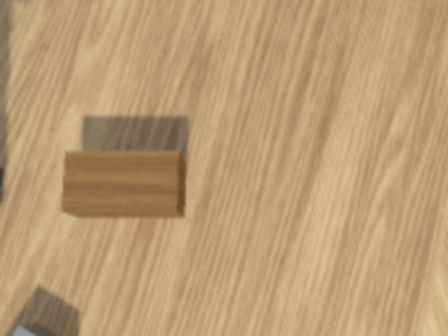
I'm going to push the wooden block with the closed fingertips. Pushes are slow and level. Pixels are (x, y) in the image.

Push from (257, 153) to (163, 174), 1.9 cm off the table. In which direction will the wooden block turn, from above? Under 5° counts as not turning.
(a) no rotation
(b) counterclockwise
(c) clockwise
a

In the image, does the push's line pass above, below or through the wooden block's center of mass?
Through it
